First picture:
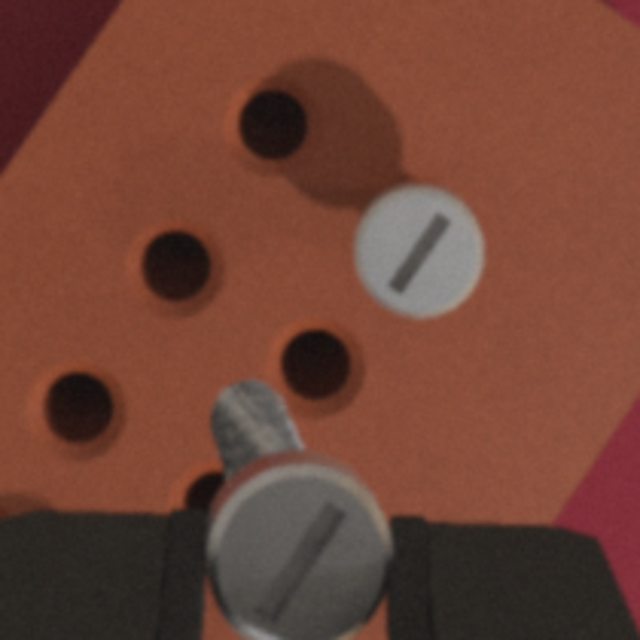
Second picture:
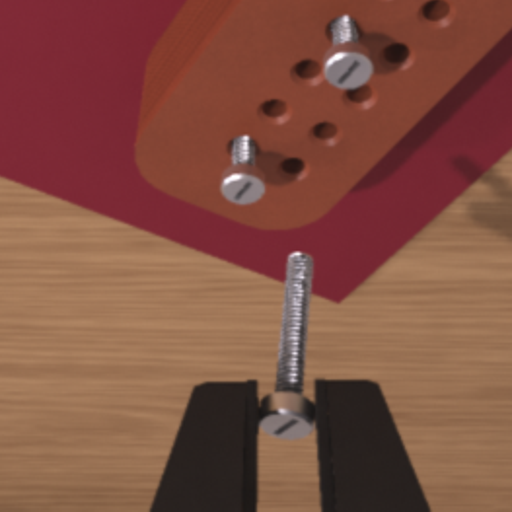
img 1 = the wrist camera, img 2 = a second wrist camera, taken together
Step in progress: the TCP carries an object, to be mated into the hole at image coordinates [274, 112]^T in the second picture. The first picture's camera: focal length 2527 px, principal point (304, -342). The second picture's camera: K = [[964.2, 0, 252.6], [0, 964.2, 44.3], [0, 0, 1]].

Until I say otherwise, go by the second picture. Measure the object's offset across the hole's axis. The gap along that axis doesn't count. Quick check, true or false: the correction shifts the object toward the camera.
True
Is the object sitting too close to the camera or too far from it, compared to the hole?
Too far
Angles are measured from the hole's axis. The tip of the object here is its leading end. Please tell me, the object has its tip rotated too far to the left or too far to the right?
Too far to the right.
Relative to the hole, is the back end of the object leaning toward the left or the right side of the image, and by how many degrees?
Toward the left side, 6 degrees
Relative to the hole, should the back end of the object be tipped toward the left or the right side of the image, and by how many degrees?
Toward the right side, 6 degrees
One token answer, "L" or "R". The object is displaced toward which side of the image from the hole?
R
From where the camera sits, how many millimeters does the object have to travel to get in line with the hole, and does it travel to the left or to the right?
3 mm, to the left
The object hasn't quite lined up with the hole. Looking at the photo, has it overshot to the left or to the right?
It has overshot to the right.
